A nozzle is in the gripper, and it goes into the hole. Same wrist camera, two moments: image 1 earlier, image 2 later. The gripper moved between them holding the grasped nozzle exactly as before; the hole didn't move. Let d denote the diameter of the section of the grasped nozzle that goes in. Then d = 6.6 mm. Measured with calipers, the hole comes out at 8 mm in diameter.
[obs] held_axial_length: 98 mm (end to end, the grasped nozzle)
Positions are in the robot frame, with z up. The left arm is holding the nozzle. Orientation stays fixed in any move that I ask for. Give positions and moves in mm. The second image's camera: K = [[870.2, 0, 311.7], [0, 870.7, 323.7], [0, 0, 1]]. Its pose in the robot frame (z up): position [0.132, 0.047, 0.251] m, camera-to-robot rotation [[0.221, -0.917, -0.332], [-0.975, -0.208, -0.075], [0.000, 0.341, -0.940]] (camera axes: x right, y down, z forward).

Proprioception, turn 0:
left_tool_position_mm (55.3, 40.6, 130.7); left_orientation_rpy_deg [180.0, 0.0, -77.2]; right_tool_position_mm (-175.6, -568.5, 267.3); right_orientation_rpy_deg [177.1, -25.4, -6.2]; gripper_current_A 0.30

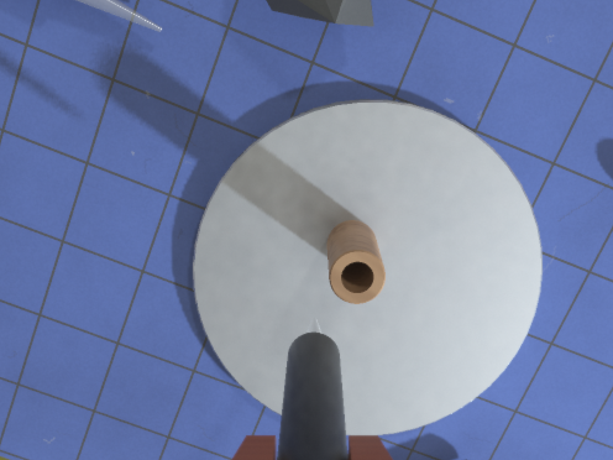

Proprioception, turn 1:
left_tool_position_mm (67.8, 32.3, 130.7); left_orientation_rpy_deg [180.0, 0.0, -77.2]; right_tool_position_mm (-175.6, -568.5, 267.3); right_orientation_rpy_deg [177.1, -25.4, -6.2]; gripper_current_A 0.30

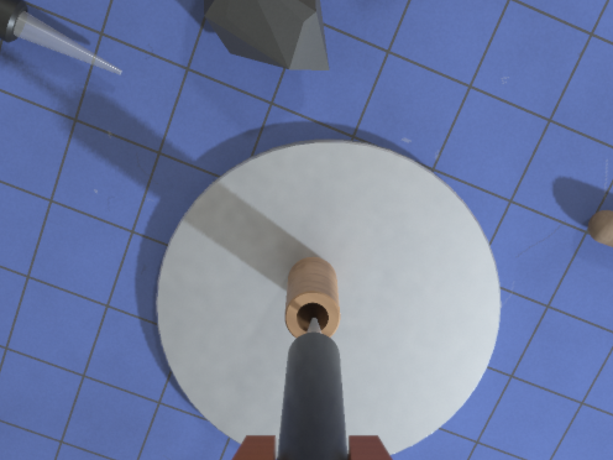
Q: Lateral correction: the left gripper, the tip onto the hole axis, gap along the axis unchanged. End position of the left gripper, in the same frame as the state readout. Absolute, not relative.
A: (68.0, 32.8, 130.7)
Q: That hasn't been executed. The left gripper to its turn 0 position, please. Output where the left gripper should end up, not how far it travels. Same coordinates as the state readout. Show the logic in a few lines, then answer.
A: Now at (67.8, 32.3, 130.7)
Move by (-12.5, 8.3, 0.0)
x: 67.8 - 12.5 = 55.3
y: 32.3 + 8.3 = 40.6
z: 130.7 + 0.0 = 130.7
So: (55.3, 40.6, 130.7)
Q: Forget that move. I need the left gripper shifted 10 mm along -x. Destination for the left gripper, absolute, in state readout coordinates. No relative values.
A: (57.8, 32.3, 130.7)
